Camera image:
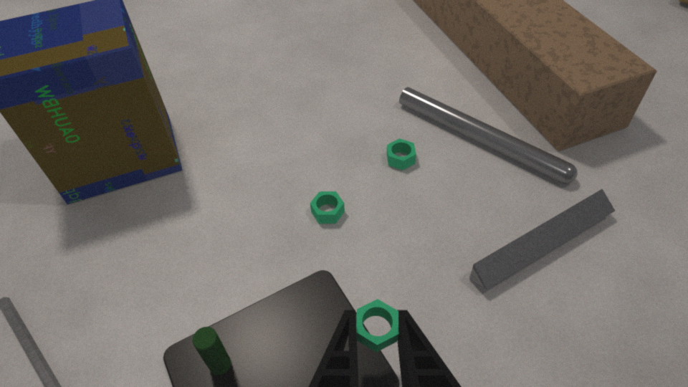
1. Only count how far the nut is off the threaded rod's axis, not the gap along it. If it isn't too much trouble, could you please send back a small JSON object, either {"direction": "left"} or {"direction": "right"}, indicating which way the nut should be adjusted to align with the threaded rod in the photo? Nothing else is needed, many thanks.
{"direction": "left"}
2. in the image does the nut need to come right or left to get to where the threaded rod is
left
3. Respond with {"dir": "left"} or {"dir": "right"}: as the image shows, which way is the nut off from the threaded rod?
{"dir": "right"}
